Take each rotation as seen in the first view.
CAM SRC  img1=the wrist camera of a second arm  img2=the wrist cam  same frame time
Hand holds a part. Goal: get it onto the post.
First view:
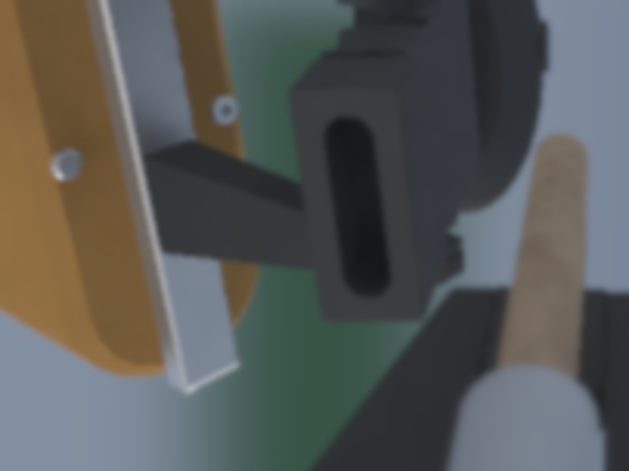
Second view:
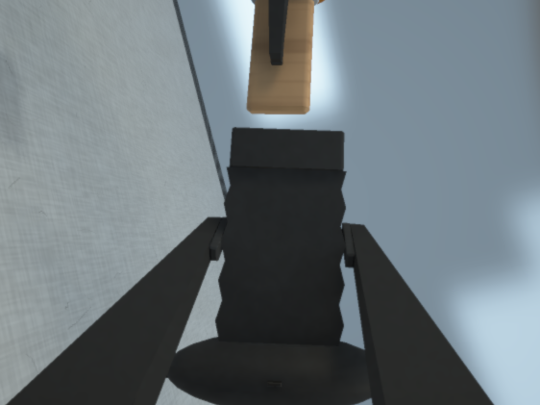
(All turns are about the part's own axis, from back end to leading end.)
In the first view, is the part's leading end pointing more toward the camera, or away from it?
toward
